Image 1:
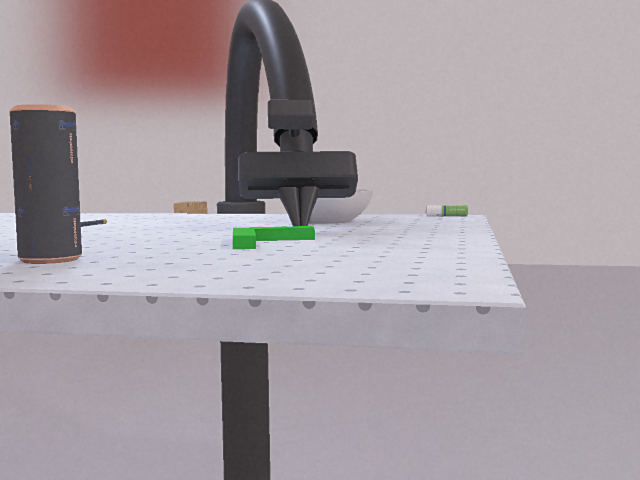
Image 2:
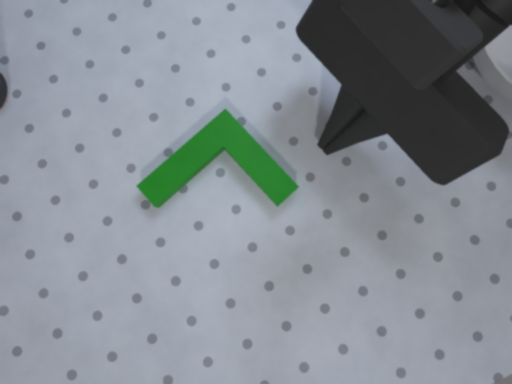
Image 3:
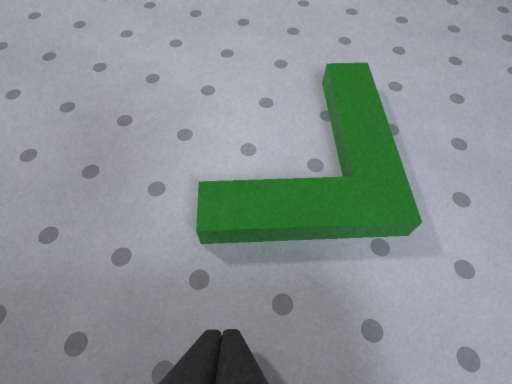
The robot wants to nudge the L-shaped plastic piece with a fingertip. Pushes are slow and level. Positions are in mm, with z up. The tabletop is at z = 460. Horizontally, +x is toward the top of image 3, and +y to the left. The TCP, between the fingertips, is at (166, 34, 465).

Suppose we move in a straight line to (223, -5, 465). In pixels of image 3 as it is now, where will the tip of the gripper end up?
(318, 204)

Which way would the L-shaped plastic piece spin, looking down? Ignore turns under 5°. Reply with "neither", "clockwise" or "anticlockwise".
neither

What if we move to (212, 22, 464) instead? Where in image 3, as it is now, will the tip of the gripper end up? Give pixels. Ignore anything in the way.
(257, 228)
